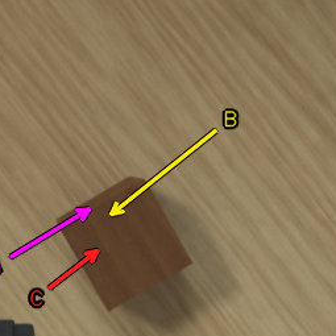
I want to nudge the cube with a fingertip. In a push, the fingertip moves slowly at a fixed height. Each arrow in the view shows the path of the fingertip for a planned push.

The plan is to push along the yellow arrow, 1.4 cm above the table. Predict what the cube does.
It slides, and turns counterclockwise by about 40° (seen from above).
